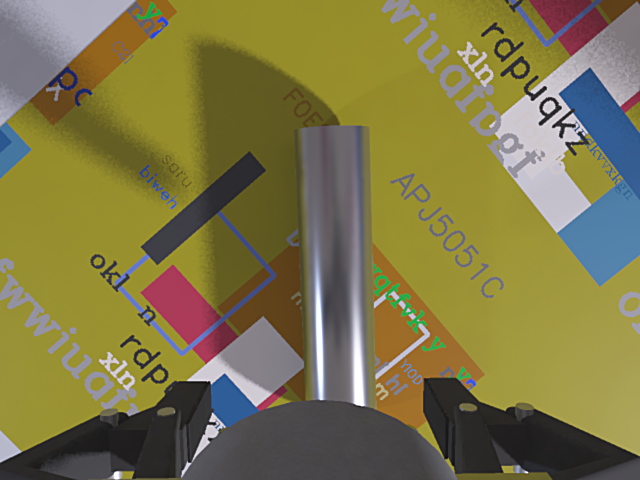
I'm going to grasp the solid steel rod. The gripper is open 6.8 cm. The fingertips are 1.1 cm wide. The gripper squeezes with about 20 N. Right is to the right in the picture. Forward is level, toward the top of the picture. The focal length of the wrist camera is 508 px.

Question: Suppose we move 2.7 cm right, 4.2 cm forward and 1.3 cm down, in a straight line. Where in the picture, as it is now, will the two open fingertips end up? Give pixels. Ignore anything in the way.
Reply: (295, 262) and (496, 260)

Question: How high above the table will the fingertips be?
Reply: 4.3 cm

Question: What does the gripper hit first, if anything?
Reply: Nothing

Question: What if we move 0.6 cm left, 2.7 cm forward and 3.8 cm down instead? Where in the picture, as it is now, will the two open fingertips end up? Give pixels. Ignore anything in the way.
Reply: (212, 289) and (387, 287)

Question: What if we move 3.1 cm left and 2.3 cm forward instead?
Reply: (111, 327) and (327, 324)

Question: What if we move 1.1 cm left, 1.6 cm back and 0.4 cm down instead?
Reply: (181, 438) and (385, 435)
